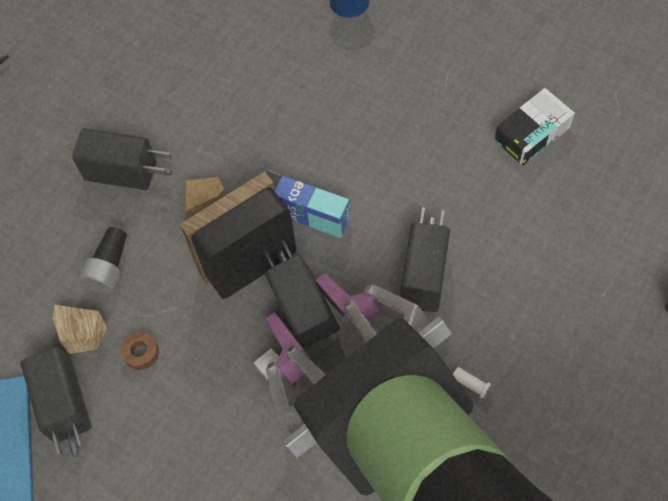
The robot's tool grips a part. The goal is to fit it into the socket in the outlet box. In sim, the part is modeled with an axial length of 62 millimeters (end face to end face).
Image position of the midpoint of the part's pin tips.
(276, 249)
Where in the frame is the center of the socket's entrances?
(253, 254)
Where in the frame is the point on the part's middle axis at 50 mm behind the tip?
(310, 316)
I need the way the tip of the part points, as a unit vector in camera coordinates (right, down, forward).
[-0.44, -0.83, 0.35]
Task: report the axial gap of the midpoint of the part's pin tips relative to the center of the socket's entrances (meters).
0.0012 m
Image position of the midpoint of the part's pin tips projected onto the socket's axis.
(254, 255)
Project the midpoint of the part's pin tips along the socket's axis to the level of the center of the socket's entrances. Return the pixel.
(275, 247)
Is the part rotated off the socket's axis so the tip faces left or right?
right
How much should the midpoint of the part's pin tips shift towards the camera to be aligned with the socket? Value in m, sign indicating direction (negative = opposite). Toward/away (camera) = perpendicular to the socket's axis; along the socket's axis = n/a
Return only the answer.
+0.0120
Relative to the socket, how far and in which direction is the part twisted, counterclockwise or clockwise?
It's twisted 10° counterclockwise.
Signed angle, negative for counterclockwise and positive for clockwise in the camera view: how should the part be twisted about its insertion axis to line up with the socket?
10°
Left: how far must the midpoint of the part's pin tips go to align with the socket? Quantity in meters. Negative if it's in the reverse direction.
+0.0134
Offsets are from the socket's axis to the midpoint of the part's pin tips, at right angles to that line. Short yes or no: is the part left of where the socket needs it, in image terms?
No
